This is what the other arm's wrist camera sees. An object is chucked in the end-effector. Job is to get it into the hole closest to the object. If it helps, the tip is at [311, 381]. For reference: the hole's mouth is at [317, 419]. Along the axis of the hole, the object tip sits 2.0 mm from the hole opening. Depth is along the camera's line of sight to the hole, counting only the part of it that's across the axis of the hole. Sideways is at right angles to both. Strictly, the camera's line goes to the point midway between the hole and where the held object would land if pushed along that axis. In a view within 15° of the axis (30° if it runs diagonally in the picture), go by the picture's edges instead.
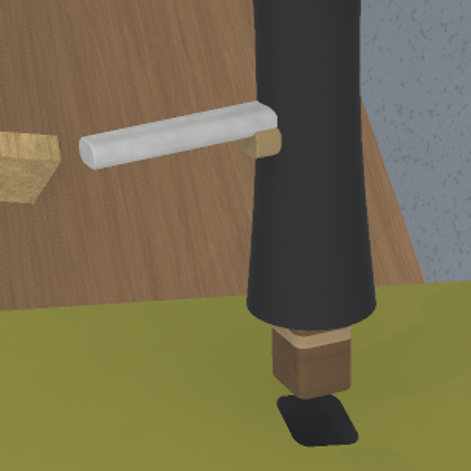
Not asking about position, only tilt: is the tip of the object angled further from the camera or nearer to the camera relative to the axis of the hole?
nearer
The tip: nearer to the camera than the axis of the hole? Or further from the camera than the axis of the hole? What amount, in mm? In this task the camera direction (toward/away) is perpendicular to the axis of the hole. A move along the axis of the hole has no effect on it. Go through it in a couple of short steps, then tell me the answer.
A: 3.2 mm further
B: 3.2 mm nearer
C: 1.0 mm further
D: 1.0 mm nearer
Tip at [311, 381], hole at [317, 419]
Gap along the axis ≈ 2.0 mm
Pushed straight in, it lands at [303, 402]
Its miss has a component of 11.1 px further from the camera
Scale that way ≈ 11.54 px/mm
Offset = 11.1 / 11.54 = 1.0 mm
Answer: C
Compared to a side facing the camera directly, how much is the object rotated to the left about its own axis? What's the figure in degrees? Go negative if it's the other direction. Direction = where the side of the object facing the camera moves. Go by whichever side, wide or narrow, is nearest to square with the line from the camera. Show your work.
Across its tip, its midline runs from [284, 387] to [338, 375]
Square to the camera, that would run from [280, 379] to [342, 383]
So it's rolled about 30° to the right
Answer: -30
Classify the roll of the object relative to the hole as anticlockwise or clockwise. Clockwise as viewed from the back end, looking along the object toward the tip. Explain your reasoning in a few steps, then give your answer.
Across its tip, its midline runs from [284, 387] to [338, 375]
Matched to the hole, that would run from [282, 385] to [340, 377]
So it's rolled about 7° anticlockwise
Answer: anticlockwise
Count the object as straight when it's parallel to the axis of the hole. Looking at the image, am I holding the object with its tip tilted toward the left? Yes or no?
No
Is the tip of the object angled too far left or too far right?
Too far right
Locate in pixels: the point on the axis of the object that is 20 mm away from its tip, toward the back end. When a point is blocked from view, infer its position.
[307, 78]
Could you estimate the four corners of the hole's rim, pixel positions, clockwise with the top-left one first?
[272, 396], [335, 392], [363, 443], [297, 447]
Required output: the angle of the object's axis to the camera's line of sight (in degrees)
58°
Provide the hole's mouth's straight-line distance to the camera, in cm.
8.7 cm
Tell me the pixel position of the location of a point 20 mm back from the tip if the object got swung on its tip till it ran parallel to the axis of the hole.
[402, 127]
